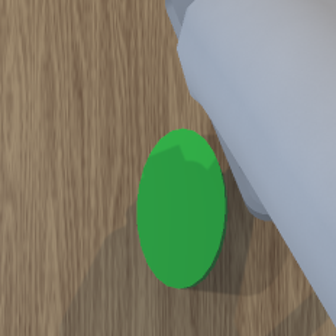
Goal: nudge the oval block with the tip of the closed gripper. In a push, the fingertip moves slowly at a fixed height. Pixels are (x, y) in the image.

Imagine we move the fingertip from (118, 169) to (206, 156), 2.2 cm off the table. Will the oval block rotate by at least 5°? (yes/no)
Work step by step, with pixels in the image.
In the image, it goes mostly right.
The center of mass is at (183, 209).
The push's line passes above the center of mass.
Pushing right, above the center of mass, turns it clockwise.
Answer: yes
